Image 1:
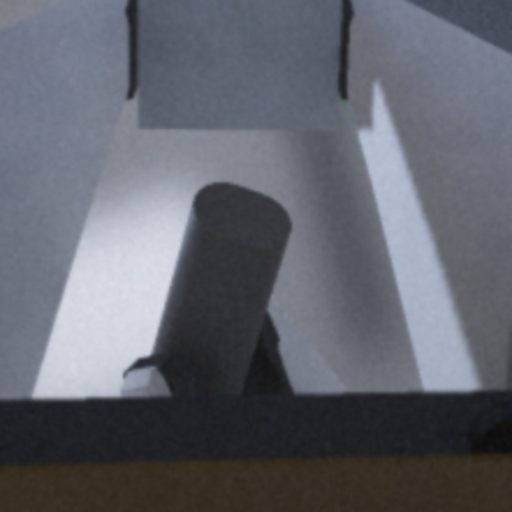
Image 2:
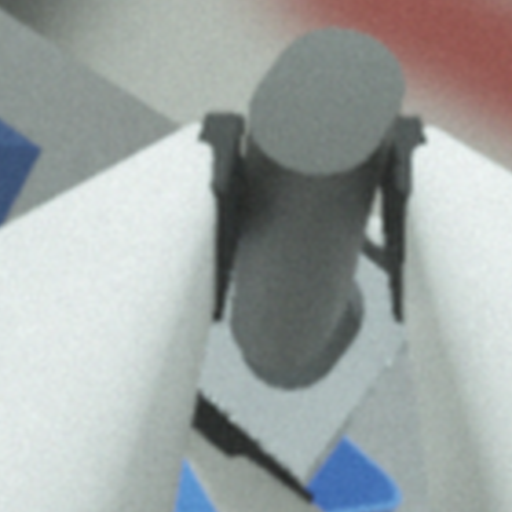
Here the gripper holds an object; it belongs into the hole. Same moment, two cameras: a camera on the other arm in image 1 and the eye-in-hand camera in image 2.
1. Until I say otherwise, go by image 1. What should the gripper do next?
Tilt the object's back end 12.8° right and 4.8° to the near side, pivoting on its tip. Turn it 11.0° clockwise, as seen from its back end. Move the object 3.2 mm left. Then slide it straight in.
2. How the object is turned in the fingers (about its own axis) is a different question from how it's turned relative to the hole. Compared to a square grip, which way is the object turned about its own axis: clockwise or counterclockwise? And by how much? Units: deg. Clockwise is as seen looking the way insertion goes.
Clockwise, 27.4°
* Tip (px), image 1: (242, 213)
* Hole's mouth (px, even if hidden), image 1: (230, 86)
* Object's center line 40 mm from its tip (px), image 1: (198, 365)
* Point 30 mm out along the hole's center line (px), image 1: (226, 220)
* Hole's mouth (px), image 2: (302, 321)
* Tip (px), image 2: (290, 303)
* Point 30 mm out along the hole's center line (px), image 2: (303, 284)
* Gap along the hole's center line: 28.3 mm
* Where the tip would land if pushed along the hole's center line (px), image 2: (290, 336)
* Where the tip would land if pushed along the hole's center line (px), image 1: (245, 86)
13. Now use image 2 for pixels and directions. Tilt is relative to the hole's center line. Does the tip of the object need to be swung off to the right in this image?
Yes.
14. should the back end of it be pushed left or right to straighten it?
left
